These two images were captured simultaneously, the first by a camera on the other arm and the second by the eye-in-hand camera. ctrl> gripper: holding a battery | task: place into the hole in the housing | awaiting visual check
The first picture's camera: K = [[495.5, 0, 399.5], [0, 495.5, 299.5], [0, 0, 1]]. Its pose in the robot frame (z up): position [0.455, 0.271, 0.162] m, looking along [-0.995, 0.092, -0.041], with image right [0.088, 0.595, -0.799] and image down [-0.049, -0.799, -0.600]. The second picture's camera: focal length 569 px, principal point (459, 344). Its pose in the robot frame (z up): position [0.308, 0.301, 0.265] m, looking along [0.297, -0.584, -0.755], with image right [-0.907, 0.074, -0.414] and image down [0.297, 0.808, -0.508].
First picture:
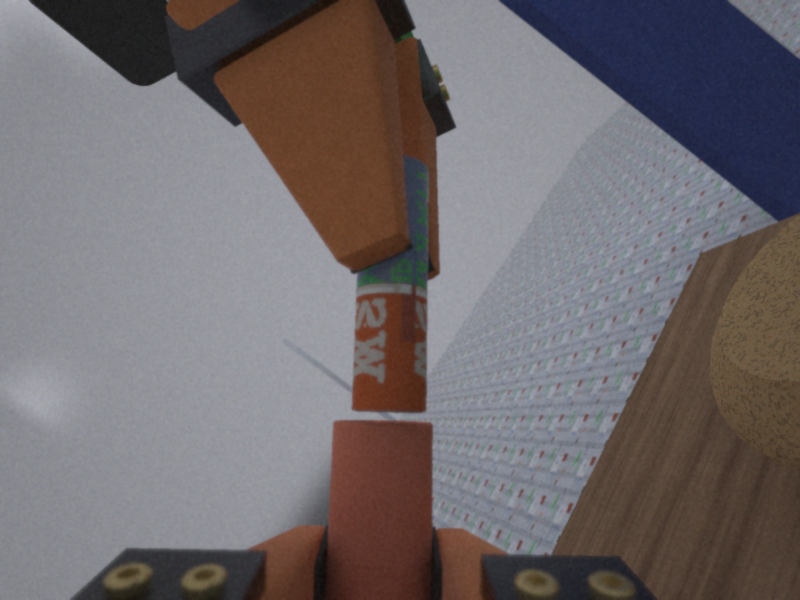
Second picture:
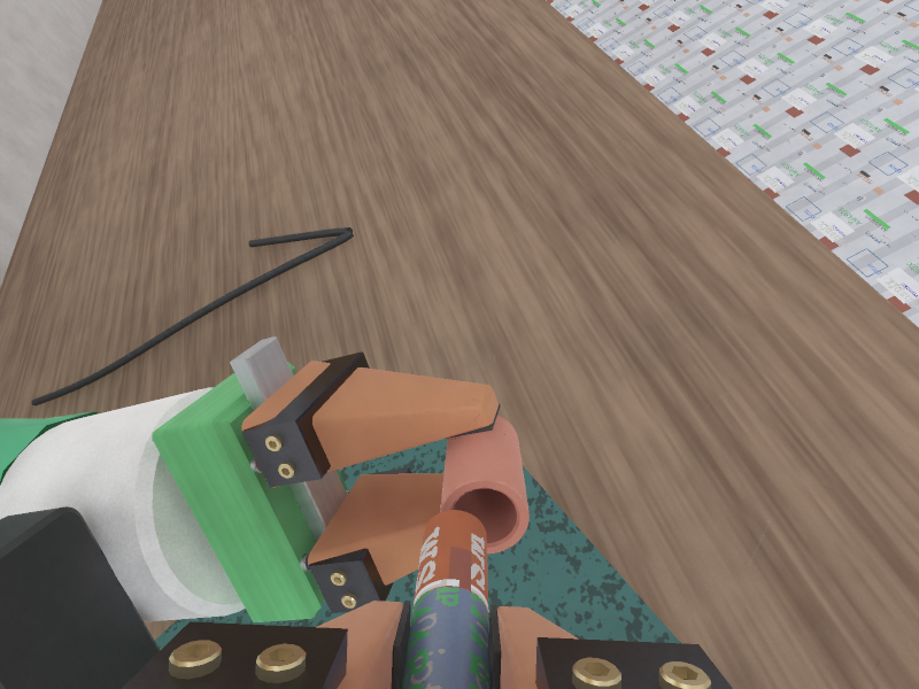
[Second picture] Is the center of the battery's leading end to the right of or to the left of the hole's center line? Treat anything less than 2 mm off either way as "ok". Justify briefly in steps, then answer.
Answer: Tip at (454, 535), hole at (484, 518)
Gap along the axis ≈ 2.0 mm
Pushed straight in, it lands at (455, 530)
Its miss has a component of 28.9 px to the left
Scale that way ≈ 4.4 px/mm
Offset = 28.9 / 4.4 = 6.6 mm
=> left

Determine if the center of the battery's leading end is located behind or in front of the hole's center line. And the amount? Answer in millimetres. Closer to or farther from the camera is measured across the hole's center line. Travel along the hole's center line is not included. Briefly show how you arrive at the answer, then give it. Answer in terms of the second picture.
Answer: The second picture: tip at (454, 535), hole at (484, 518)
The first picture: tip at (389, 412), hole at (383, 421)
Let g be the gap along the axis, d the offset away from the second picture's camera, and s the offset to the right in the second picture
s ≈ -6.6 mm
In the second picture it looks 3.8 mm out along the axis: 0.59 g + 0.81 d + 0.03 s = 3.8
In the first picture it looks 1.7 mm out along the axis: 1.0 g - 0.01 d + 0.03 s = 1.7
Solving: g = 1.9 mm, d = 3.5 mm
=> 3.5 mm behind

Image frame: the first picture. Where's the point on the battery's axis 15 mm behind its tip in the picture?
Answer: (390, 334)

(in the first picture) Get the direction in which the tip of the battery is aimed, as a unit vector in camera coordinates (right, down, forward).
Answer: [-0.02, 0.98, -0.21]

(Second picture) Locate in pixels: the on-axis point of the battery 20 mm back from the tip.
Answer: (451, 602)

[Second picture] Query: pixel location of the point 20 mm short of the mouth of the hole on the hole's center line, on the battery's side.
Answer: (485, 581)

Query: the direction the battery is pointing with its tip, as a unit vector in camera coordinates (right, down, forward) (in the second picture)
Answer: [0.03, -0.32, 0.95]

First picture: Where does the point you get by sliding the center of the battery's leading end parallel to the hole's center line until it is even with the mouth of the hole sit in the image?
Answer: (388, 422)
